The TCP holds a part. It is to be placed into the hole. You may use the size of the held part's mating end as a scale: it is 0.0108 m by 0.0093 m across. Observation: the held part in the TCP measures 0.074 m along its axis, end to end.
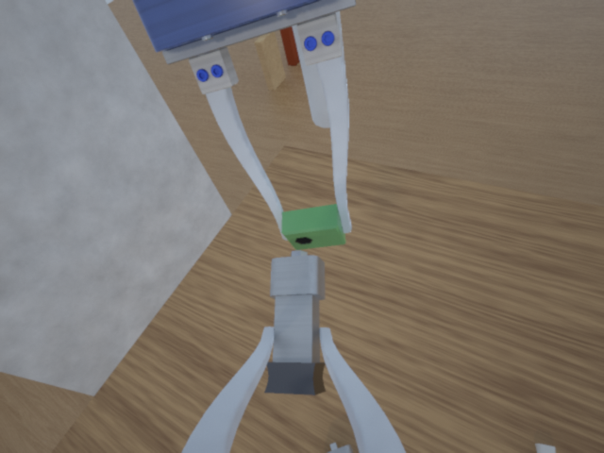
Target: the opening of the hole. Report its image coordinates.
(303, 240)
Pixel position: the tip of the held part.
(298, 252)
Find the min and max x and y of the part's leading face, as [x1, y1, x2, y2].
[290, 250, 306, 255]
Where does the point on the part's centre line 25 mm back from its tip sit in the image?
(297, 295)
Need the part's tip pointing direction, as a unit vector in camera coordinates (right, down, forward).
[0.01, -0.93, 0.36]
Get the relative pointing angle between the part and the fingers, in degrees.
63
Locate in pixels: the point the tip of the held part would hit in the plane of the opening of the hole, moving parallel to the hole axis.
(298, 232)
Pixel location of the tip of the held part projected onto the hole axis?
(303, 260)
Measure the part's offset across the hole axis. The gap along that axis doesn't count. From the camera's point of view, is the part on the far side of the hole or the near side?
The near side
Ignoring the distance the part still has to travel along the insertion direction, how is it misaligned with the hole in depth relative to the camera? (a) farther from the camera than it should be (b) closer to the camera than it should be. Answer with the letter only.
b
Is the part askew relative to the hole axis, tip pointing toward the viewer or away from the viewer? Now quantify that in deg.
6 deg toward
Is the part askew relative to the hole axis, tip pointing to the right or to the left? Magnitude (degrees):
0 deg
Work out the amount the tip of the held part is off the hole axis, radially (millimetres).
12.4
